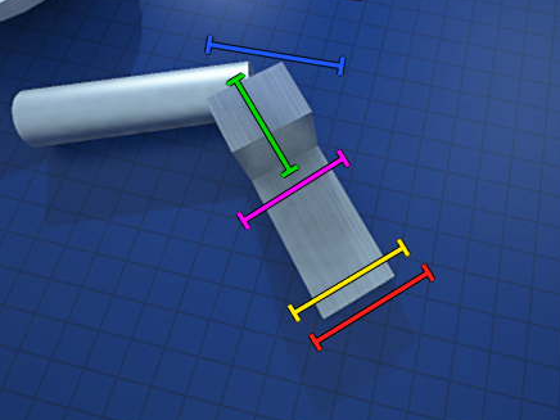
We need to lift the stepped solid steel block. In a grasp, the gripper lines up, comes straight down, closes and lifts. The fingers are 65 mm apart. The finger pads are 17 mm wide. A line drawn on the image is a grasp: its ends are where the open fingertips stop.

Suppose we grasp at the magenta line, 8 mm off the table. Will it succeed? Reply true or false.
true
